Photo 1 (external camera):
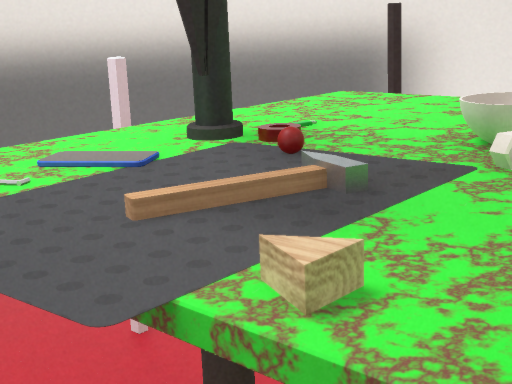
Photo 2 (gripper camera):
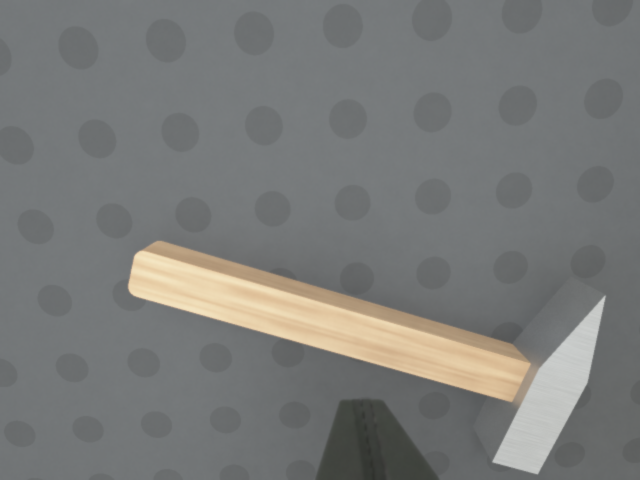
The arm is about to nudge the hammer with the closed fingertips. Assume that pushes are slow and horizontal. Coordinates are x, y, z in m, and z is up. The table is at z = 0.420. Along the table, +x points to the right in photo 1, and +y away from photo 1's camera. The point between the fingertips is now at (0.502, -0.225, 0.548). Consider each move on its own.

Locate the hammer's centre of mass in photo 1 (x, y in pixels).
(321, 173)

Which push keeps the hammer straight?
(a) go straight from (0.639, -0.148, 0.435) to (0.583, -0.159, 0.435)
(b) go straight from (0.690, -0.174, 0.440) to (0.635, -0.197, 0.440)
(b)

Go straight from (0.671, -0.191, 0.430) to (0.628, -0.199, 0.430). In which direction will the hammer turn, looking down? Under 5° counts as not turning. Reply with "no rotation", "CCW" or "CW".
no rotation
